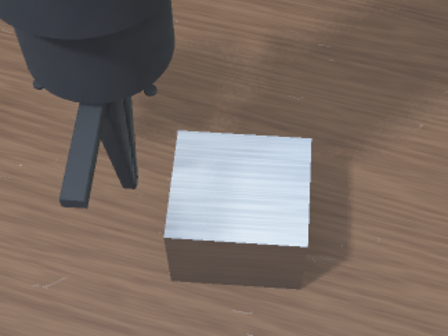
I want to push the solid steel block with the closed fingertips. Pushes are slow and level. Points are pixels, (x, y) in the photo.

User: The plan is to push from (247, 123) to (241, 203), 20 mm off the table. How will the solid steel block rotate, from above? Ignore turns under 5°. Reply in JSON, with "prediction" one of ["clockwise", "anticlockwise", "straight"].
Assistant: {"prediction": "straight"}
